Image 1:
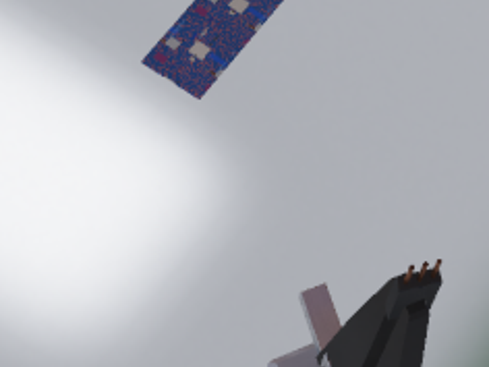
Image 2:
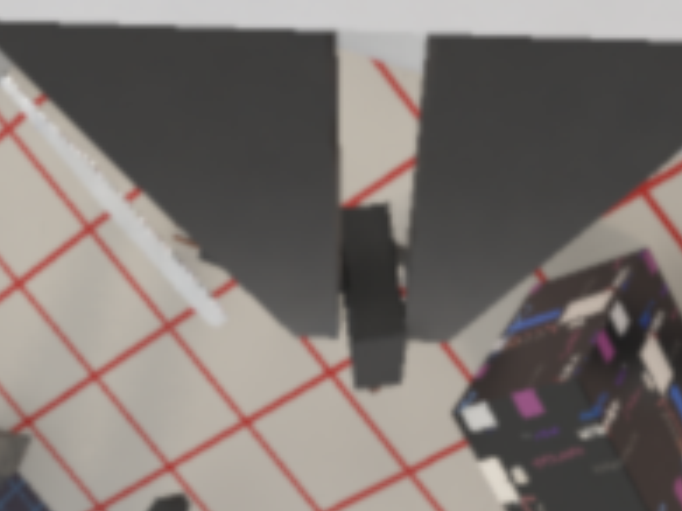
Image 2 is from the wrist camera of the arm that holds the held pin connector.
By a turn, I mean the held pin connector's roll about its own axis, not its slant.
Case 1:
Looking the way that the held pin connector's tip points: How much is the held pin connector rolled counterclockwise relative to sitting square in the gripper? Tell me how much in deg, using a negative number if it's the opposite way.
9
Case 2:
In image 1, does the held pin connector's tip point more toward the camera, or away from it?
Toward
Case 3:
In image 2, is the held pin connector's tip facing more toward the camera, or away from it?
Away
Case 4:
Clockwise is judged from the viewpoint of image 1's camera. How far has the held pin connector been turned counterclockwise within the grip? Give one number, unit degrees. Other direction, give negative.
-9
